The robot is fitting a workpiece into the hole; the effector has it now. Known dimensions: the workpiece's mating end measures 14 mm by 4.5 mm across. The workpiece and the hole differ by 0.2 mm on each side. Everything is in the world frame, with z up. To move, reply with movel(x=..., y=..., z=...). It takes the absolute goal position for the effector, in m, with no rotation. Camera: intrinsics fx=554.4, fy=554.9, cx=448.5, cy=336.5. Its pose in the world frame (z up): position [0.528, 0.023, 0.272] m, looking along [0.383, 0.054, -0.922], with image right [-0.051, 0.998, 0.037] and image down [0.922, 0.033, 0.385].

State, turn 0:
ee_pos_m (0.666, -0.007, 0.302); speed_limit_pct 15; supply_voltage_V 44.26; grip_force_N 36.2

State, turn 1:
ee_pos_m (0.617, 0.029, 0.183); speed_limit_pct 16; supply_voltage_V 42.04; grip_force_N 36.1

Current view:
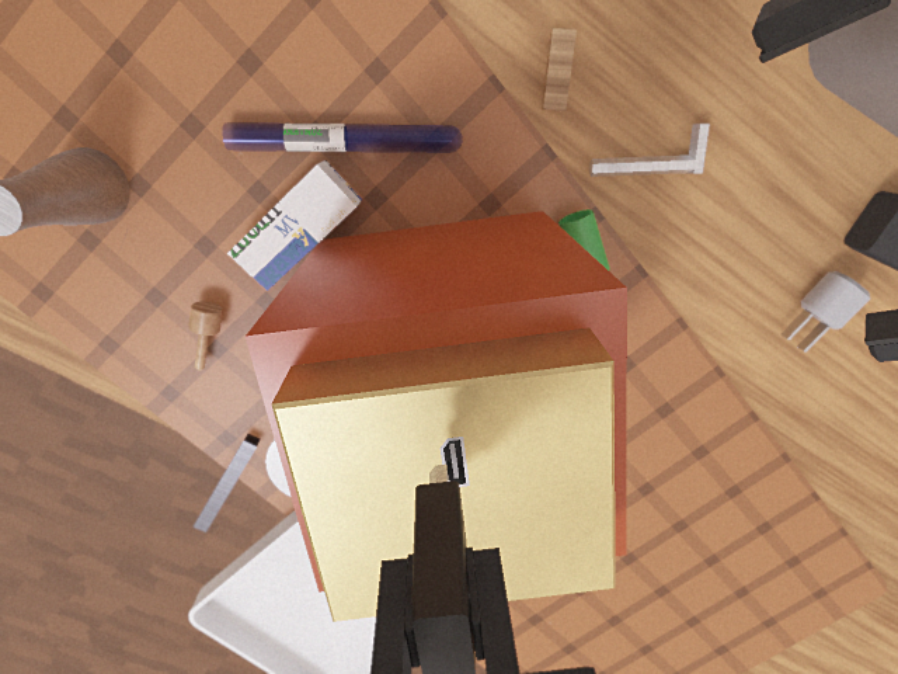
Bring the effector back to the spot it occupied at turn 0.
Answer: movel(x=0.666, y=-0.007, z=0.302)
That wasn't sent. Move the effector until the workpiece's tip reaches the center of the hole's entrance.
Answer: movel(x=0.617, y=0.033, z=0.173)
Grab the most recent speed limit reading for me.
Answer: 16%
